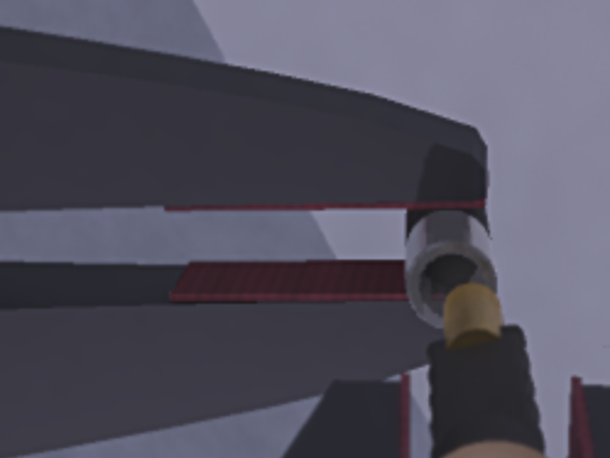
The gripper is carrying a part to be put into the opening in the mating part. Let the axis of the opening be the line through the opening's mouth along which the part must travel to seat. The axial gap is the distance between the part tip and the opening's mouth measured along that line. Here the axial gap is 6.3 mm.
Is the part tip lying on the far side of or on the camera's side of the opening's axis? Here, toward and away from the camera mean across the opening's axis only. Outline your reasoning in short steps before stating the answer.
Tip at (472, 311), opening at (451, 286)
Gap along the axis ≈ 6.3 mm
Pushed straight in, it lands at (470, 290)
Its miss has a component of 5.6 px away from the camera
Scale that way ≈ 9.24 px/mm
Offset = 5.6 / 9.24 = 0.6 mm
Answer: Far side
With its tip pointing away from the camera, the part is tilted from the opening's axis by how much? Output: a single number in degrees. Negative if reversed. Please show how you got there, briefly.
If it were straight, the part would be seen about 20° from end-on
It's seen about 20° from end-on
Its back end leans 20 - 20 = 0°
Answer: 0
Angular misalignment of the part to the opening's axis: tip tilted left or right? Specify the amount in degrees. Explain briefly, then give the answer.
Tip at (472, 311)
30 mm back along its center line: (485, 434)
If it were straight, that would be at (485, 434)
The difference has a component of 0.0 px right
At about 11.7 px/mm, that's 0.0 / 11.7 = 0.0 mm
Its back end leans asin(0.0 / 30) = 0° that way
Answer: 0°
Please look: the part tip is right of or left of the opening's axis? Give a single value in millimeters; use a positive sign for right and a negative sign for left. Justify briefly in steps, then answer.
Tip at (472, 311), opening at (451, 286)
Gap along the axis ≈ 6.3 mm
Pushed straight in, it lands at (470, 290)
Its miss has a component of 18.0 px right
Scale that way ≈ 9.43 px/mm
Offset = 18.0 / 9.43 = 1.9 mm
Answer: 1.9
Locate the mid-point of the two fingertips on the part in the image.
(488, 434)
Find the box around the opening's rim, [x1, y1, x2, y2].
[419, 254, 484, 318]
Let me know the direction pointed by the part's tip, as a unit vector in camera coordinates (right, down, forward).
[0.03, -0.07, 1.00]
